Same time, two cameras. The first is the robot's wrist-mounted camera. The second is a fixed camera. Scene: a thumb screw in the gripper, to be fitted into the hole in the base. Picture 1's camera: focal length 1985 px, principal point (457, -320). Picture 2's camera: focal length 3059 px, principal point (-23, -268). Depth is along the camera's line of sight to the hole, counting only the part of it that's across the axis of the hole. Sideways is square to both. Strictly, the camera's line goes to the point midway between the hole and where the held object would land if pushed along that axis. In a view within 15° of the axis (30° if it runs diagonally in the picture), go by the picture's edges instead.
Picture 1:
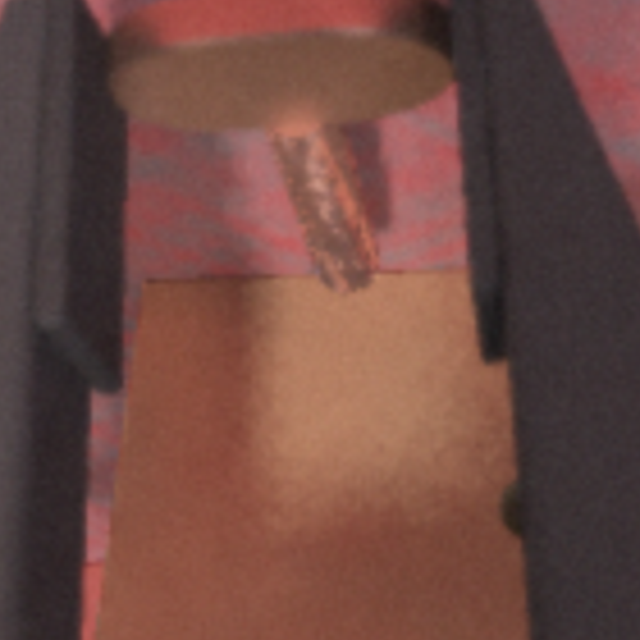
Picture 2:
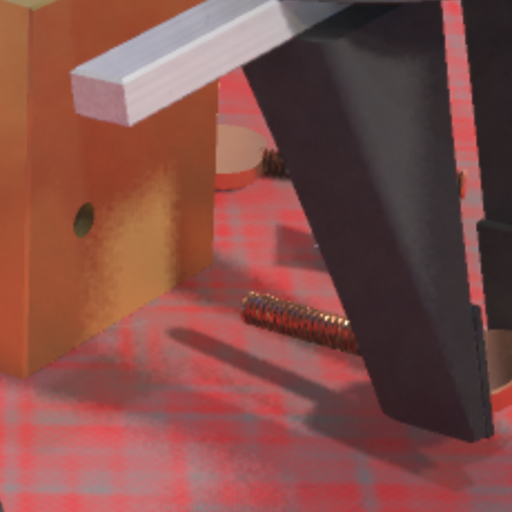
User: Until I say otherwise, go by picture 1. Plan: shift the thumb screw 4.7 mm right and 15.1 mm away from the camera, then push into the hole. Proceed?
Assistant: No. That move goes the wrong way. Tilt the thumb screw's tail end 3° left and 9° away from the camera, pivoting on its tip. Shift the thumb screw 4.7 mm right and 15.1 mm toward the camera. Then guide it straight in.
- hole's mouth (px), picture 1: (531, 506)
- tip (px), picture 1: (348, 263)
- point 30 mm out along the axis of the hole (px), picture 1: (471, 367)
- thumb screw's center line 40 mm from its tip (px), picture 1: (284, 63)
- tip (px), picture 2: (250, 307)
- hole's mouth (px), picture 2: (84, 220)
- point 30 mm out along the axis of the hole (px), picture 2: (259, 278)
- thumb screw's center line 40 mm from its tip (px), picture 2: (477, 371)
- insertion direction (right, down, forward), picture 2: [-0.79, -0.18, 0.59]
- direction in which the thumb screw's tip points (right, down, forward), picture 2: [-0.70, -0.08, 0.70]
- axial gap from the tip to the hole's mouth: 21.8 mm
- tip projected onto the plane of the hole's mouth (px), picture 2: (126, 265)
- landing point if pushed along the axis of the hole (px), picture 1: (401, 369)
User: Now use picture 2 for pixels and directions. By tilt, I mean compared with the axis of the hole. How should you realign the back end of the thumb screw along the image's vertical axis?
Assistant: Tilt it down
